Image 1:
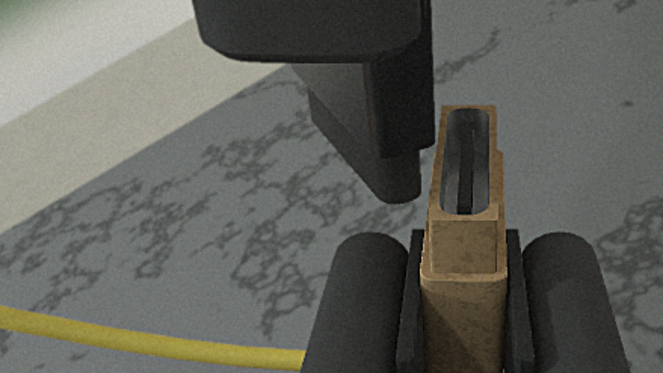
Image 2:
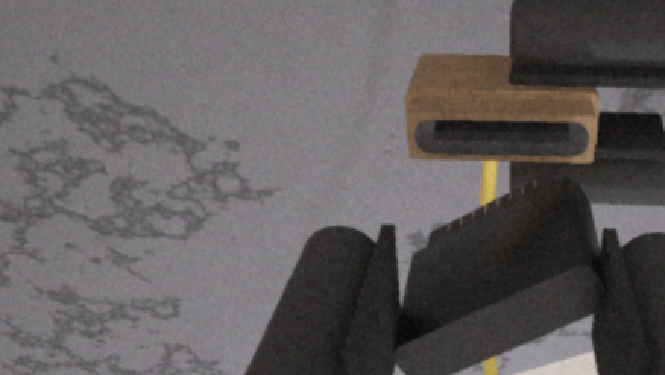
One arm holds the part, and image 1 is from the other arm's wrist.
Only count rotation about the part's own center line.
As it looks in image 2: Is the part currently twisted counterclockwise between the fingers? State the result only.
yes

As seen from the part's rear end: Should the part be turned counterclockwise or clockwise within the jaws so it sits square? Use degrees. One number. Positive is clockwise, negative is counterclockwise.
30

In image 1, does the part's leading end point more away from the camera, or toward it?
away
